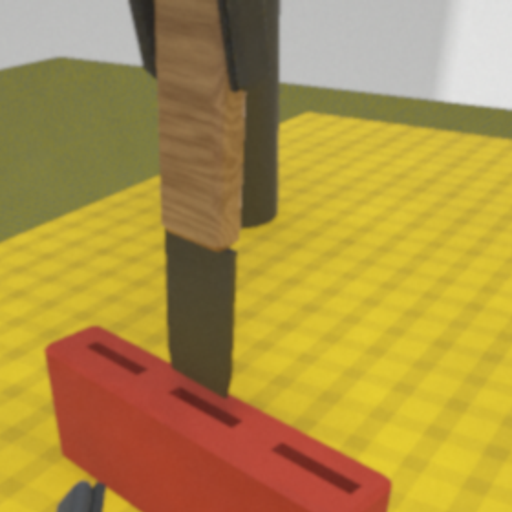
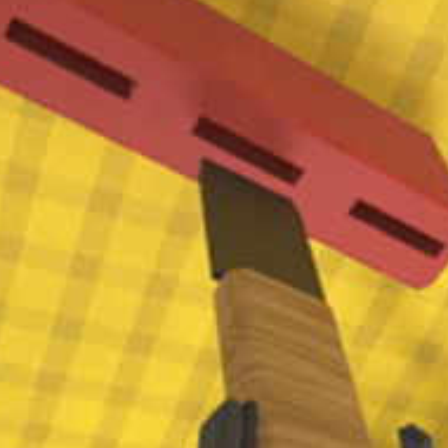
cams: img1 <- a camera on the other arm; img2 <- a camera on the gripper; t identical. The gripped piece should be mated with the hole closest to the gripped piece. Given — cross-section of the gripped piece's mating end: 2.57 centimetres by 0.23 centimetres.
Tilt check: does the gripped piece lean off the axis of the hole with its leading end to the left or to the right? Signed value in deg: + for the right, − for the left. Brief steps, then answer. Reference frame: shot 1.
Leading end at (198,382)
50 mm back along its center line: (199,224)
If it were straight, that would be at (194,222)
The difference has a component of 4.8 px to the right
At about 3.78 px/mm, that's 4.8 / 3.78 = 1.3 mm
Its tail end leans asin(1.3 / 50) = 1° that way, so its leading end points to the left
Final answer: -1

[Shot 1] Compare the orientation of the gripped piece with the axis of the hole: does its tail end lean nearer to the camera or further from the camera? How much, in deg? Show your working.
Leading end at (198,382)
50 mm back along its center line: (199,224)
If it were straight, that would be at (194,222)
The difference has a component of 1.8 px nearer to the camera
At about 1.34 px/mm, that's 1.8 / 1.34 = 1.3 mm
Its tail end leans asin(1.3 / 50) = 1° that way, so its leading end points further from the camera
Final answer: 1° nearer

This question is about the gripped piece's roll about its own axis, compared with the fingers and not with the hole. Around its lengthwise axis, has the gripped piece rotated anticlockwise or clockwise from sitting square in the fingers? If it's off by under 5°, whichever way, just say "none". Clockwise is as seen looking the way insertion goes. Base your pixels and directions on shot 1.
none

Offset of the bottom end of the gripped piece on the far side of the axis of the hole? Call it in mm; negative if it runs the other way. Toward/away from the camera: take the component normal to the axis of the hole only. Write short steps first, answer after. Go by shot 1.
Shot 1: leading end at (198,382), hole at (204,406)
Shot 2: leading end at (247,180), hole at (249,152)
Let g be the gap along the axis, d the offset away from shot 1's camera, and s the offset to the right in shot 1
s ≈ -1.6 mm
In shot 1 it looks 7.2 mm out along the axis: 0.83 g + 0.56 d = 7.2
In shot 2 it looks 6.1 mm out along the axis: 0.45 g - 0.89 d - 0.11 s = 6.1
Solving: g = 9.8 mm, d = -1.7 mm
Final answer: -1.7

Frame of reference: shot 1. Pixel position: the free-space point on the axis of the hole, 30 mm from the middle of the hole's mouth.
(202,320)

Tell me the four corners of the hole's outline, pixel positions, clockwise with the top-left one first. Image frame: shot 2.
(200,114), (306,170), (294,187), (189,133)

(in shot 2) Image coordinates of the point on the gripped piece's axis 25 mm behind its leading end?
(260,239)

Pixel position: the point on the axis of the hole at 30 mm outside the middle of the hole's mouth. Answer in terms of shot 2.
(259,216)

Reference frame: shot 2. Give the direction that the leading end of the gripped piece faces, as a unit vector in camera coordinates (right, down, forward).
[-0.16, -0.61, 0.77]

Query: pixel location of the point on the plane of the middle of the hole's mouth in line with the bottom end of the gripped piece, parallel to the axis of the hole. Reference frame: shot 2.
(244,160)

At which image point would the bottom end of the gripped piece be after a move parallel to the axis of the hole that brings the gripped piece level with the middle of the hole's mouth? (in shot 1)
(199,409)
